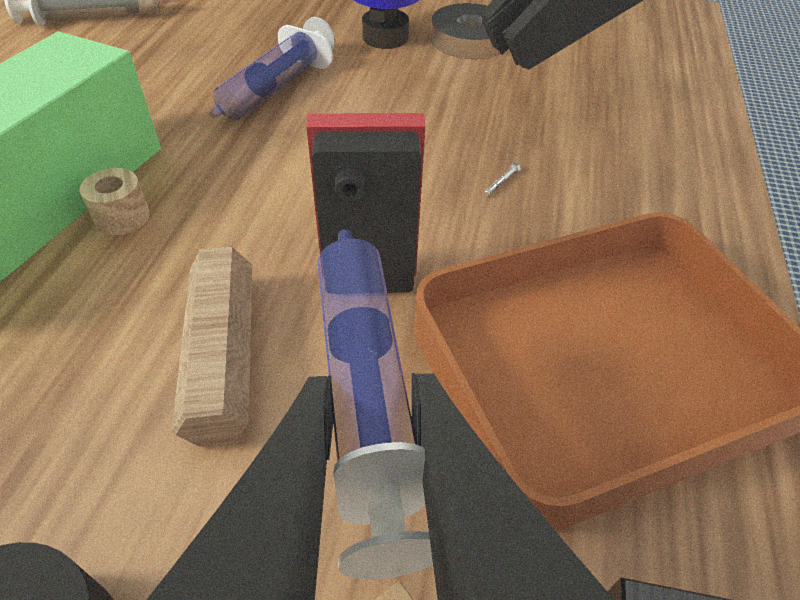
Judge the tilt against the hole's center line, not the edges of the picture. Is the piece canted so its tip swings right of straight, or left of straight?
Left

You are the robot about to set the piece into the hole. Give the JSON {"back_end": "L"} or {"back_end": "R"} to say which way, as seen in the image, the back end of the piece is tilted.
{"back_end": "R"}

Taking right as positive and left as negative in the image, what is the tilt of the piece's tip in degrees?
-6°

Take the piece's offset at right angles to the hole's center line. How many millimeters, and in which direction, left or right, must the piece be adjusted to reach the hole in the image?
1.4 mm, right

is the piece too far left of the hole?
yes

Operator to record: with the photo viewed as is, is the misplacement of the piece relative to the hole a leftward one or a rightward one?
Leftward

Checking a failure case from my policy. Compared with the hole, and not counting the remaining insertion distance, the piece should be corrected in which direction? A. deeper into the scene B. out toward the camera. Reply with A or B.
B

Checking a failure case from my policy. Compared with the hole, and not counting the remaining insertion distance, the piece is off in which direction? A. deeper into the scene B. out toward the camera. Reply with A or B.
A

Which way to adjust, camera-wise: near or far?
Near.
